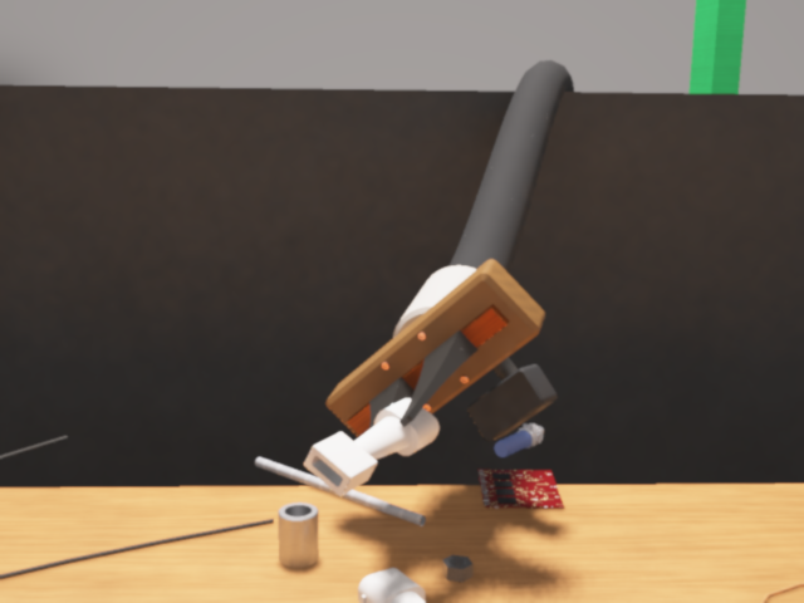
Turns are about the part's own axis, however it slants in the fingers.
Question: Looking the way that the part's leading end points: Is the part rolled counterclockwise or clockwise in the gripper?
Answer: clockwise

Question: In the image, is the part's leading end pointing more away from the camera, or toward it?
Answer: toward
